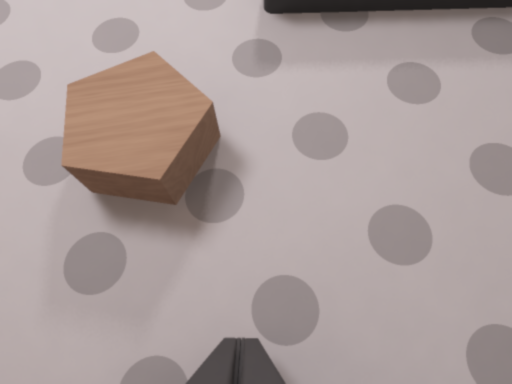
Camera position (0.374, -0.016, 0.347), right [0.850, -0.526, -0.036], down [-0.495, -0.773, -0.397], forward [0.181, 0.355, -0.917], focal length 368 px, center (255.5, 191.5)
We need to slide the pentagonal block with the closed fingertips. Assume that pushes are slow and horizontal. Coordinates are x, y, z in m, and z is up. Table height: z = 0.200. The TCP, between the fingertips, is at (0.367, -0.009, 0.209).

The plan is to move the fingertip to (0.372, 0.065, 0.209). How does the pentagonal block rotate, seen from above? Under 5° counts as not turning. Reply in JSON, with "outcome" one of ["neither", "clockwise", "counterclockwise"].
{"outcome": "neither"}

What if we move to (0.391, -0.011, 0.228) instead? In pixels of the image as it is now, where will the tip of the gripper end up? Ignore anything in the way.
(307, 305)

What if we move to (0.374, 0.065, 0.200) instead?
(172, 181)

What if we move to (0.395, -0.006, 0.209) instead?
(304, 291)

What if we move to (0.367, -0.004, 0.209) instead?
(235, 332)

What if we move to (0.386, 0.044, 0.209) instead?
(216, 197)
